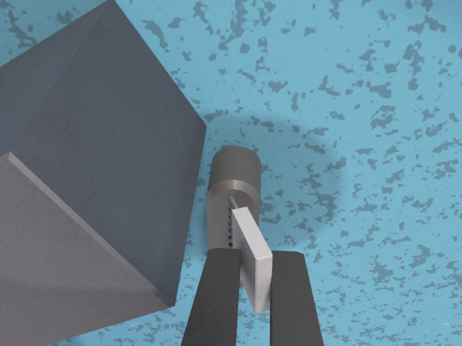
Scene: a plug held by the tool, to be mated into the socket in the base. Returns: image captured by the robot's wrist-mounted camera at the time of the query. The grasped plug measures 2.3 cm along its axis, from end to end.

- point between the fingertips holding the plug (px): (255, 257)
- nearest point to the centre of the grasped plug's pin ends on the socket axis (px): (231, 230)
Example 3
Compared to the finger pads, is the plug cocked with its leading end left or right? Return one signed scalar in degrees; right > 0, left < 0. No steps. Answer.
-21
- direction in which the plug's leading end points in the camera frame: [-0.29, -0.54, 0.79]
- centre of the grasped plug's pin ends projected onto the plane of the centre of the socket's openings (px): (231, 215)
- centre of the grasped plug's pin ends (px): (231, 218)
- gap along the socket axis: 1.0 mm
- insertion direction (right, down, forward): [0.07, -0.65, 0.76]
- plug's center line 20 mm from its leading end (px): (259, 276)
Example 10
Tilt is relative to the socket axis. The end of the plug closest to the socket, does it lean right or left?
It leans left.
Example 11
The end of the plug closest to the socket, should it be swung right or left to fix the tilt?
It should be swung right.
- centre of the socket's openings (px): (231, 227)
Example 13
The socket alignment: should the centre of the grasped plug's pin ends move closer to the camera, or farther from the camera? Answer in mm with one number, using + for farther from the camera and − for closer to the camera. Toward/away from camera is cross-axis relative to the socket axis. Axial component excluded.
4.4
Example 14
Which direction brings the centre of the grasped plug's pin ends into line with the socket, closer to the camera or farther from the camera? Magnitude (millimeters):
farther, 4.4 mm
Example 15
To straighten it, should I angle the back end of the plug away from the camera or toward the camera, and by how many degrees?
Away from the camera, 8 degrees
